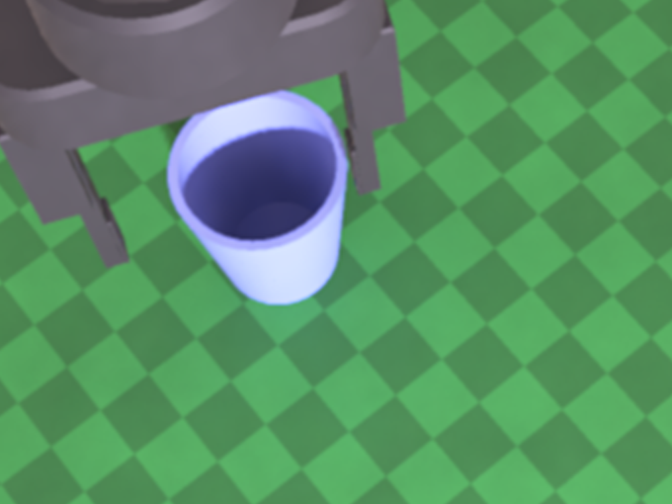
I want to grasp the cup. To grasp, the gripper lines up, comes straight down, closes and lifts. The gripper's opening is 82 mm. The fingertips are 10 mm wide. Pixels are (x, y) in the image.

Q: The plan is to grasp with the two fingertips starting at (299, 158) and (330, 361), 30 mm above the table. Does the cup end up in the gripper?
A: No.
